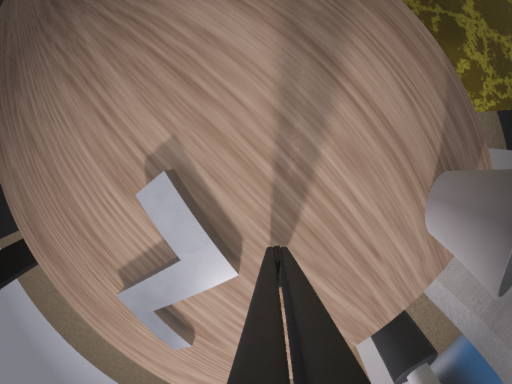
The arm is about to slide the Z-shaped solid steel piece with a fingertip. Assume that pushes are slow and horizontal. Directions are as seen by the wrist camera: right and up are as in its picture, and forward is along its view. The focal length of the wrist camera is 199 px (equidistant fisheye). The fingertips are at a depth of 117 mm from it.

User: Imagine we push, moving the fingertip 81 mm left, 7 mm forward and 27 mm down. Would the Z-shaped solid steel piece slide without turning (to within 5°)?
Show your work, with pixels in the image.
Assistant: The push goes from (276, 258) to (162, 284).
In the image, it goes mostly left.
The center of mass is at (168, 284).
The push's line passes through the center of mass.
Pushing left, through the center of mass, slides it with almost no turn.
Answer: Yes
